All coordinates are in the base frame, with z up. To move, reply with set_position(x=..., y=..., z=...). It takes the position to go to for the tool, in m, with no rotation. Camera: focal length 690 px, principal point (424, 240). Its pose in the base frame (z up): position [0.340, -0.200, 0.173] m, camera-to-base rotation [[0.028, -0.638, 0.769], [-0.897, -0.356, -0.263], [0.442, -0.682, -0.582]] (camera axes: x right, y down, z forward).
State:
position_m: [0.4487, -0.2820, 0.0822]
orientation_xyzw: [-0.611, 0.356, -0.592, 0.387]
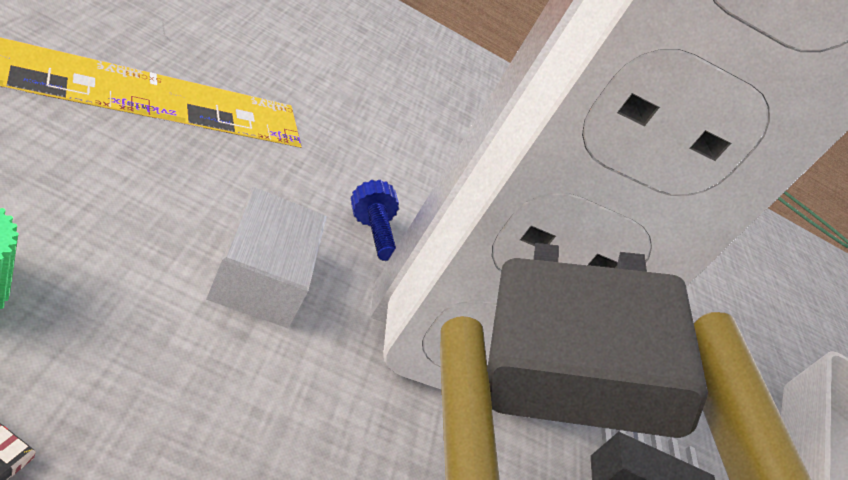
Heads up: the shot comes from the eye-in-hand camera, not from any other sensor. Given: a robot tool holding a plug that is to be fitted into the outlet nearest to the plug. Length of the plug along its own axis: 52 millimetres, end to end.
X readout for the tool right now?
0.4487 m

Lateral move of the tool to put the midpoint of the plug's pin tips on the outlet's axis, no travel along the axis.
set_position(x=0.4487, y=-0.2833, z=0.0744)
